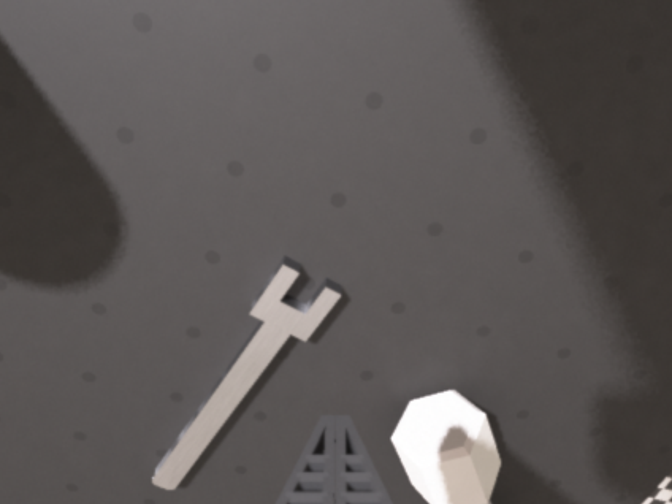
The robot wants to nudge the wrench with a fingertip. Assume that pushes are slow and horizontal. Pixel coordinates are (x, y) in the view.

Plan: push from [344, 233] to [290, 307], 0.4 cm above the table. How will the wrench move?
It slides along with almost no turn.
